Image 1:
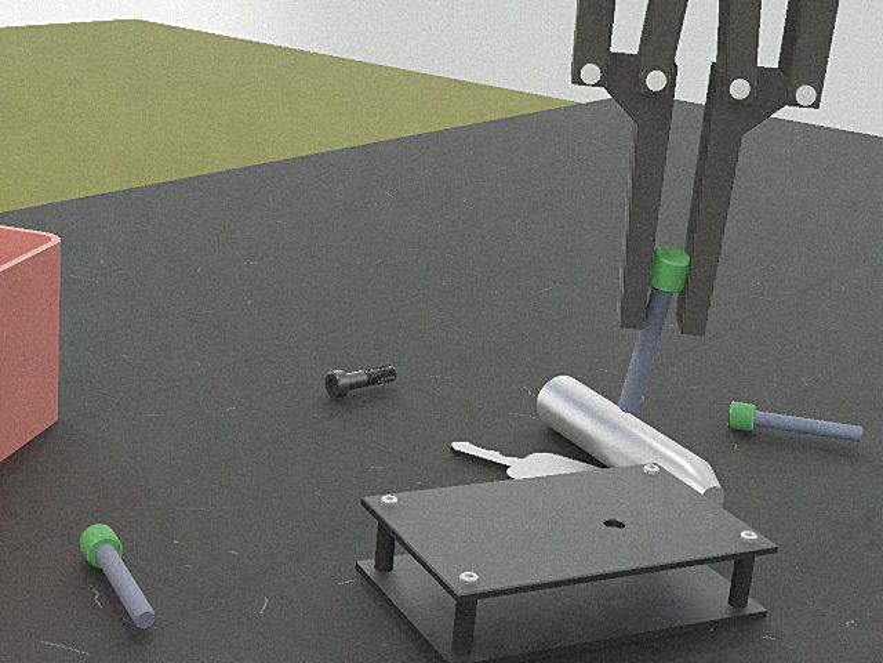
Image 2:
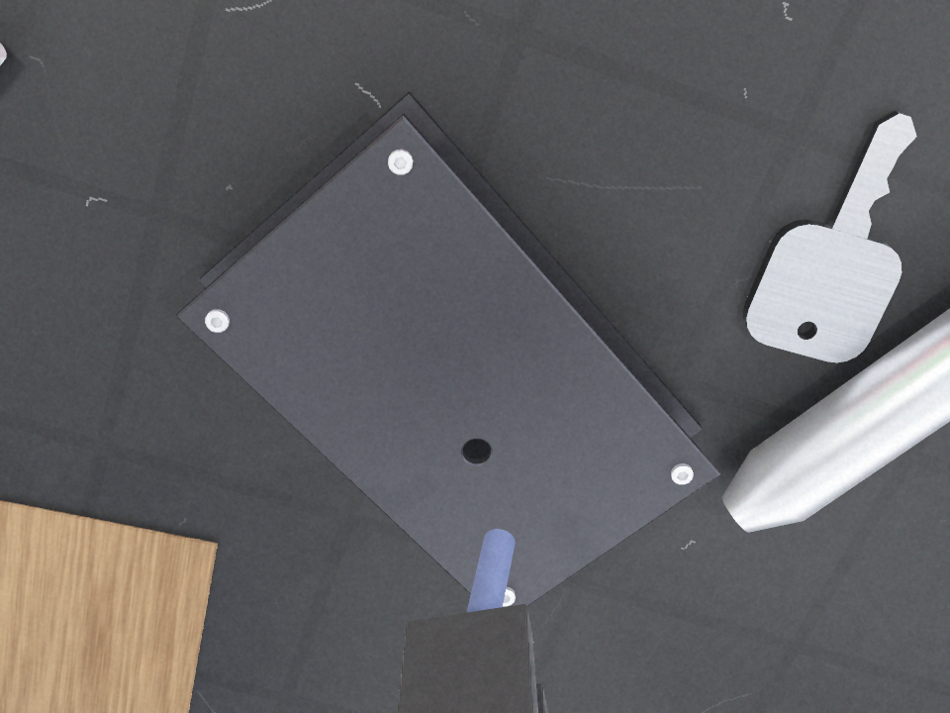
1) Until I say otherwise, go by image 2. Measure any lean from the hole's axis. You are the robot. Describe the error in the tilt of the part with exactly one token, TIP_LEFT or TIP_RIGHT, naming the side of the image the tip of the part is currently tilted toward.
TIP_RIGHT
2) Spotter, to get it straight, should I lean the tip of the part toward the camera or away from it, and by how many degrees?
Away from the camera, 8.2°
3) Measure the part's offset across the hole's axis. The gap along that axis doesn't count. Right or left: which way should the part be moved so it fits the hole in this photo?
left
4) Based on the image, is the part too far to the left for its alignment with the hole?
No
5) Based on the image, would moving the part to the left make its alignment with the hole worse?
No
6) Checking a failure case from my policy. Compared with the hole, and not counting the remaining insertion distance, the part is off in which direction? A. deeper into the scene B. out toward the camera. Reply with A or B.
B
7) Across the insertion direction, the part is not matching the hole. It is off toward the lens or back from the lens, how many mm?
Toward the lens, 0.8 mm.
